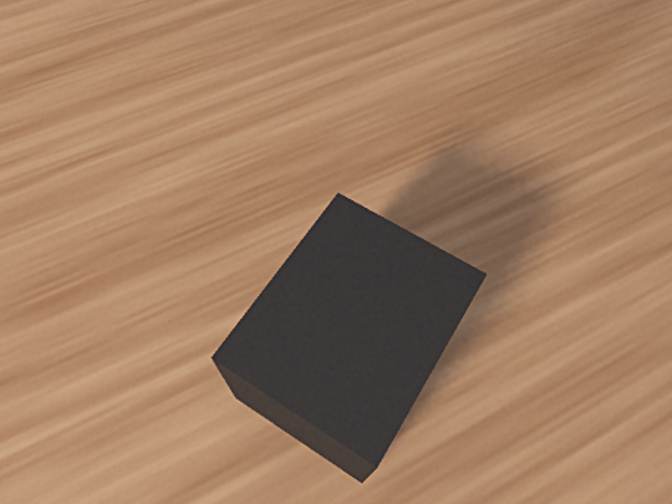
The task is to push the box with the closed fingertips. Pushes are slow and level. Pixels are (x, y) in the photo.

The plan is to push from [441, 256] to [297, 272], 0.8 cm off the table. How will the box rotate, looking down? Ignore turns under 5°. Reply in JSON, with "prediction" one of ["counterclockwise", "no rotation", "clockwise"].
{"prediction": "counterclockwise"}
